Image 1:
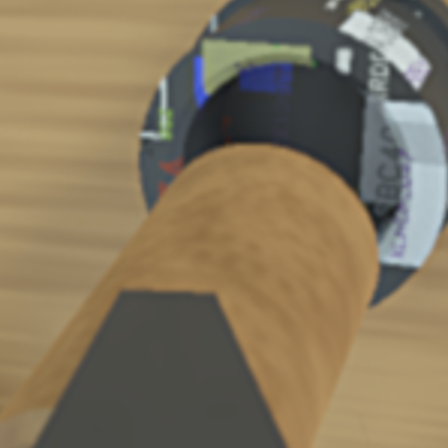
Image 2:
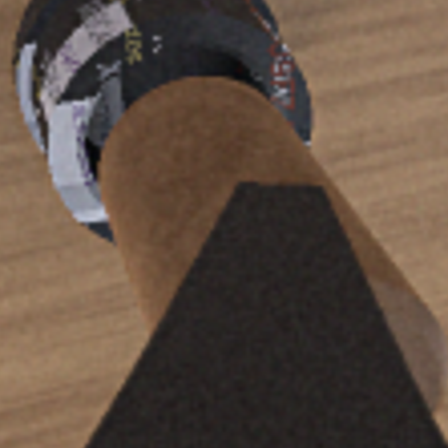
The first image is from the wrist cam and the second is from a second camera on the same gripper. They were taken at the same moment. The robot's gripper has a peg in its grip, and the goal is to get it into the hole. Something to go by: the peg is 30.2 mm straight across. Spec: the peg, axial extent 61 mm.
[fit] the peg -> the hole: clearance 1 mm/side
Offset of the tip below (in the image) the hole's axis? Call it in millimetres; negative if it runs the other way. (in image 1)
+3.8

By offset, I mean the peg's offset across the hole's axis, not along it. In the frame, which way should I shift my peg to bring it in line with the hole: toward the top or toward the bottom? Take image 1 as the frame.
top

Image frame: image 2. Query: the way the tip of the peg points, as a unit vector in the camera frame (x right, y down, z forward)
[-0.28, -0.50, 0.82]

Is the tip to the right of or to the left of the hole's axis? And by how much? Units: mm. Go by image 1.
1.4 mm right

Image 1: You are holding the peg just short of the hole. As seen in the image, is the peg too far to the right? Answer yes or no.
Yes

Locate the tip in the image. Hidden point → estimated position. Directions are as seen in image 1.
(268, 245)

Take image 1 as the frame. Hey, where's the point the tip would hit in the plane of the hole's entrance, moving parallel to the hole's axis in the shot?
(294, 207)

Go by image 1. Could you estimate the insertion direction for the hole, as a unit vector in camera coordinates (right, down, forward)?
[0.34, -0.48, 0.81]

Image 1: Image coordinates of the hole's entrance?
(286, 180)

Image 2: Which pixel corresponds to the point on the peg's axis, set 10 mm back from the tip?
(211, 195)

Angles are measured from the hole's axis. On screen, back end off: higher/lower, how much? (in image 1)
Lower, 5°

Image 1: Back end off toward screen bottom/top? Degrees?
Toward screen bottom, 5°

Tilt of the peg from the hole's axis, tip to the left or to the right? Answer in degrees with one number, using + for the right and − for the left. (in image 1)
-1

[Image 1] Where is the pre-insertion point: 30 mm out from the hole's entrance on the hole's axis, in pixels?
(222, 265)

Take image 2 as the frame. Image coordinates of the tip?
(195, 166)

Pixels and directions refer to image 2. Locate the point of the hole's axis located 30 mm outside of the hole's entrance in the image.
(233, 243)

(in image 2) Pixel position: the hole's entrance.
(184, 141)

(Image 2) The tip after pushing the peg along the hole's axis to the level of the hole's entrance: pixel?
(174, 122)

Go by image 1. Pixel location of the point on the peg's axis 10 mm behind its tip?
(247, 283)
